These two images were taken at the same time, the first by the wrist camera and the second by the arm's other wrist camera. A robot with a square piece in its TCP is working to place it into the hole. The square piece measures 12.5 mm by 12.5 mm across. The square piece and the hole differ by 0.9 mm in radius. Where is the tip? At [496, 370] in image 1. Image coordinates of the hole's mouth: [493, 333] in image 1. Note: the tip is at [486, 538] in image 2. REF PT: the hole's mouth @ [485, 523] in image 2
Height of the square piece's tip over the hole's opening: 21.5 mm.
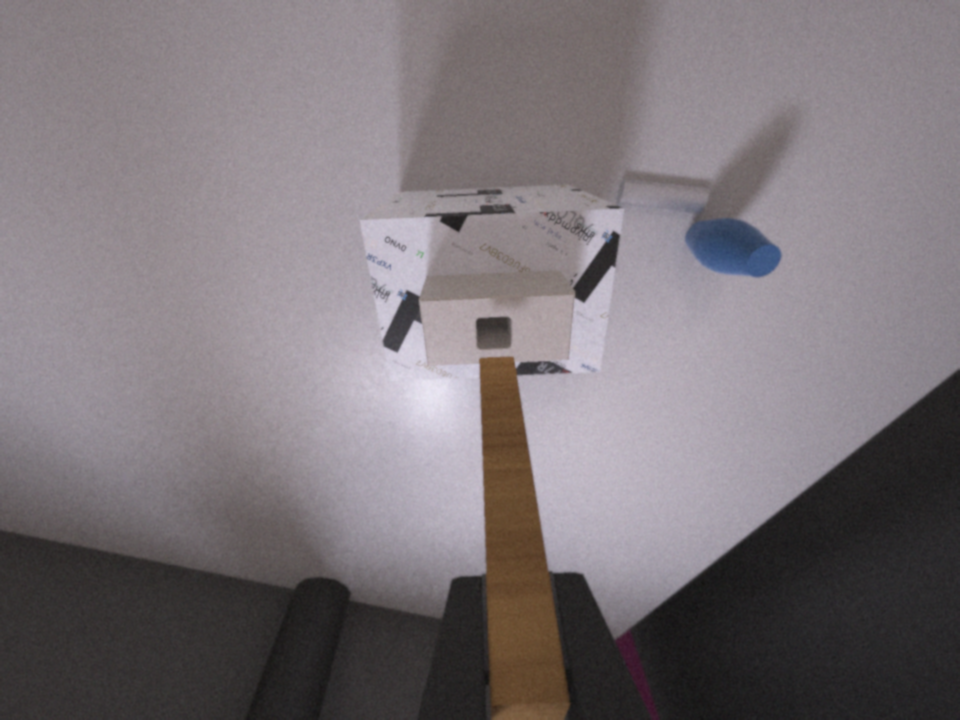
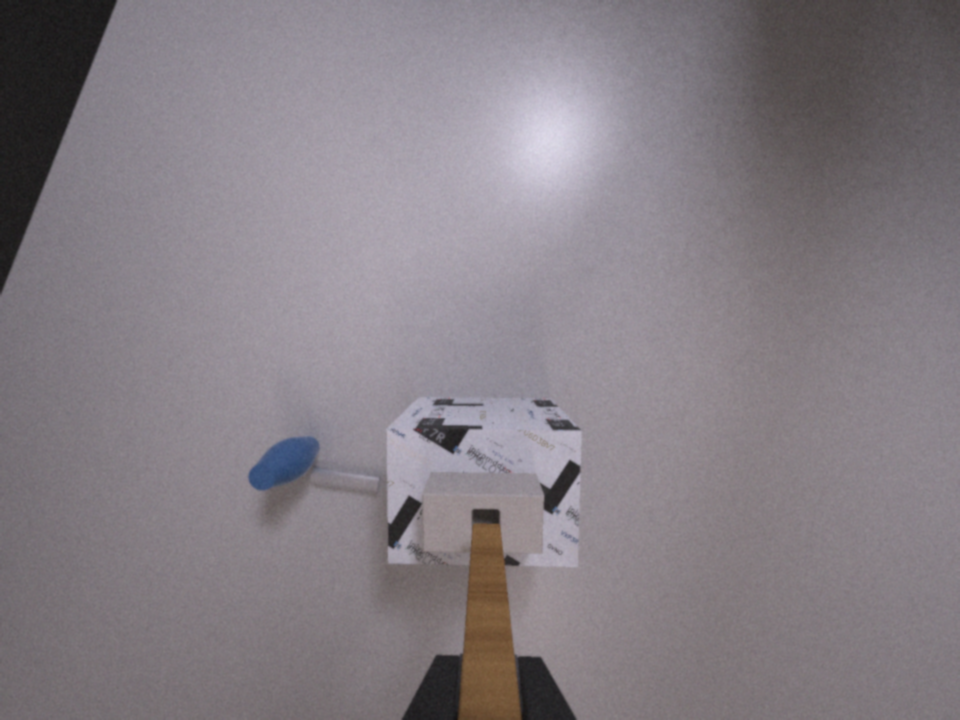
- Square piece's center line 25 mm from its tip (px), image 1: [501, 420]
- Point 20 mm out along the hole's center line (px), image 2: [485, 546]
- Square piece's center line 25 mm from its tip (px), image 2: [486, 567]
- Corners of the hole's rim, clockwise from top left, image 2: [471, 509], [500, 509], [499, 537], [471, 536]
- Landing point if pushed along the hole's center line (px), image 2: [486, 514]
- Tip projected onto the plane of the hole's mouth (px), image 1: [493, 343]
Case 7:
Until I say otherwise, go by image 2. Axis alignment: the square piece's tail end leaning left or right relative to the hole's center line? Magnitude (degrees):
0 degrees
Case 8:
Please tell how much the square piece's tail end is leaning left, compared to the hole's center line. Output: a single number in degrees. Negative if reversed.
0
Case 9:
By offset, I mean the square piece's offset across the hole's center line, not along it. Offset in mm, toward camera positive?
5 mm
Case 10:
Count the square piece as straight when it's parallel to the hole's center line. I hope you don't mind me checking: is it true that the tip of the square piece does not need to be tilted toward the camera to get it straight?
No
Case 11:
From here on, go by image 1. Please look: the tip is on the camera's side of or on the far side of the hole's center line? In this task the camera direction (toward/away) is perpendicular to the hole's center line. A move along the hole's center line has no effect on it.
Far side
